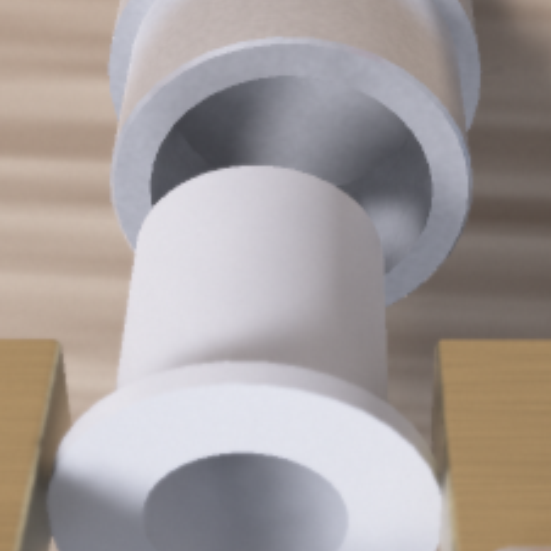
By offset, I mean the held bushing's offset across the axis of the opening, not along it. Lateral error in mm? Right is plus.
-2.4 mm
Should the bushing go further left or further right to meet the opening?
right
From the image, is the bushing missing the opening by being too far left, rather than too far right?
Yes
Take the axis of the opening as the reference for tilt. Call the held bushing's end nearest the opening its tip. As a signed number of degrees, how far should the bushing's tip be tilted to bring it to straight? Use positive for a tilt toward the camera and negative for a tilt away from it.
-3°
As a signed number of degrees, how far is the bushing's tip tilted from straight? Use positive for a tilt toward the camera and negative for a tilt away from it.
+3°
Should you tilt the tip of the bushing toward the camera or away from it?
away
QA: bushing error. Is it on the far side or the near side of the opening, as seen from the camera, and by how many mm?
Near side, 0.8 mm
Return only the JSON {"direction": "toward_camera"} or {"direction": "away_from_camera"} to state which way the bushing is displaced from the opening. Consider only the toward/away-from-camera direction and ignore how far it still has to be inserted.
{"direction": "toward_camera"}
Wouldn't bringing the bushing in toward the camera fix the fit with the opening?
No
